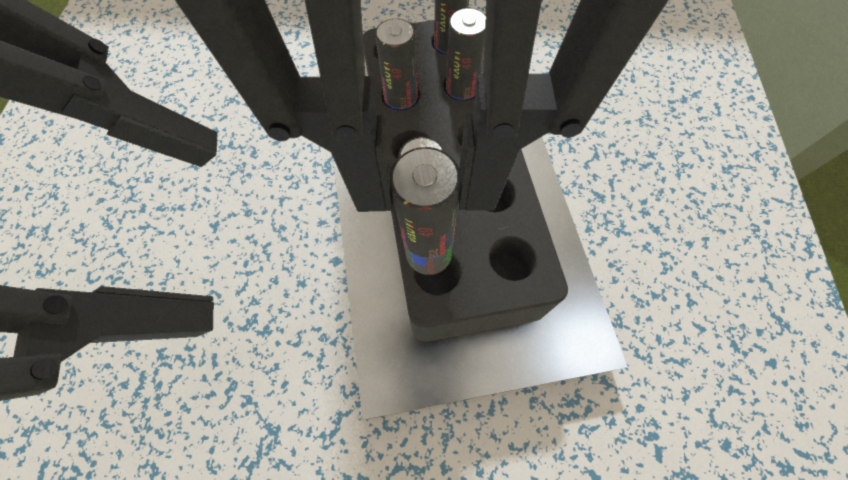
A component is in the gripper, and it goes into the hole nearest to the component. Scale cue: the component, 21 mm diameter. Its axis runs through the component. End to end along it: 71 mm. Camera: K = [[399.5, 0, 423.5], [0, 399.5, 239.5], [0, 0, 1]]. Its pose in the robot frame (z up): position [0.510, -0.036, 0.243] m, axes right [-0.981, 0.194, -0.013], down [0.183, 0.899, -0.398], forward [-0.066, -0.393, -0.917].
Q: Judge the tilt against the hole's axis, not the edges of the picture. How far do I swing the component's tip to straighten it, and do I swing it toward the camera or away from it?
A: 3°, toward the camera
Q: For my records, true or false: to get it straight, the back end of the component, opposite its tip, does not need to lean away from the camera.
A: False
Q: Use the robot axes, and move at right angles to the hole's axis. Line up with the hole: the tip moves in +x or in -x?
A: -x
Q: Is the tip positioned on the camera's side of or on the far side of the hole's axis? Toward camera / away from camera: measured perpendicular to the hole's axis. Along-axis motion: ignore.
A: far side
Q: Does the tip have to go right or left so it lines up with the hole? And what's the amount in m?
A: right, 0.0043 m
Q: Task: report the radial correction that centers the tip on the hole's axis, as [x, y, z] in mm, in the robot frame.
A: [-3.9, 2.1, 0.0]
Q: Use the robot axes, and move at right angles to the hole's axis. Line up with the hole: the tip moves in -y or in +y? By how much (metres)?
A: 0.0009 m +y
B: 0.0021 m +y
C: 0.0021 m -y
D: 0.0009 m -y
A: B
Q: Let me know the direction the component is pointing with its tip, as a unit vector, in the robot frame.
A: [-0.03, -0.05, -1.00]
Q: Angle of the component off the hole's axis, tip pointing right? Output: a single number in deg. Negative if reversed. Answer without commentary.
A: 1
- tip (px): (429, 252)
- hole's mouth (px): (437, 271)
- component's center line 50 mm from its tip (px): (426, 205)
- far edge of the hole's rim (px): (437, 250)
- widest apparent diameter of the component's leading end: 46 px
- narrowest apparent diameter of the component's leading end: 43 px
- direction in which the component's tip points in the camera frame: [0.03, 0.35, 0.94]
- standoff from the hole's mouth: 0.0229 m
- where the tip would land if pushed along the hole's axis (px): (429, 269)
